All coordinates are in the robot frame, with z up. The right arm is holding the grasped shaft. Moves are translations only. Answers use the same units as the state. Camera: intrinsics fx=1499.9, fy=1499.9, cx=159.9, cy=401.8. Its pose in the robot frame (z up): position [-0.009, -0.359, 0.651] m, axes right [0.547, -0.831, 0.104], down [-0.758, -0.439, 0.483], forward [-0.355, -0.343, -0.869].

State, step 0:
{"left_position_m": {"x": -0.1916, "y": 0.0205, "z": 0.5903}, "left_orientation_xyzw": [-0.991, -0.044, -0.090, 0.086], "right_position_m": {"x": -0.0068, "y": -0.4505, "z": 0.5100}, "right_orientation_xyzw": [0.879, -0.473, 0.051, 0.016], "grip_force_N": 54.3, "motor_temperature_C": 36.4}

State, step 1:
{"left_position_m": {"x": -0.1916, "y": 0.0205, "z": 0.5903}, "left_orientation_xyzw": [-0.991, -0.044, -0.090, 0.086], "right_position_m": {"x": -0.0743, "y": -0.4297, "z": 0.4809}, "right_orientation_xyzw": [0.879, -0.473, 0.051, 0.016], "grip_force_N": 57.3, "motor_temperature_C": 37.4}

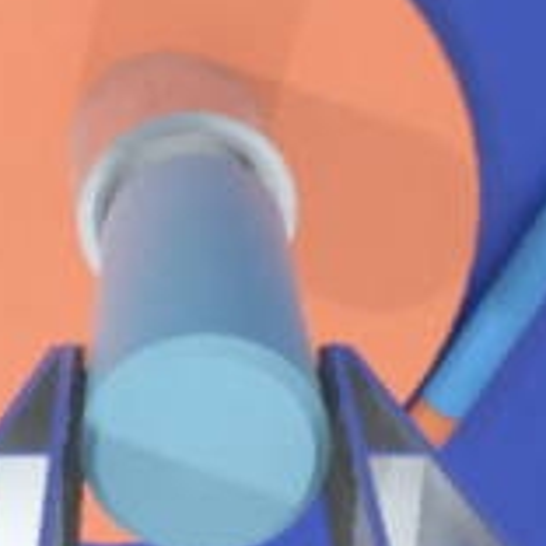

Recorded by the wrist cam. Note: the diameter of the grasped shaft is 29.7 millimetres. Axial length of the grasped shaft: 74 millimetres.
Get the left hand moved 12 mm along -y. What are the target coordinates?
{"x": -0.1916, "y": 0.0085, "z": 0.5903}
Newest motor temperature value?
37.4 C
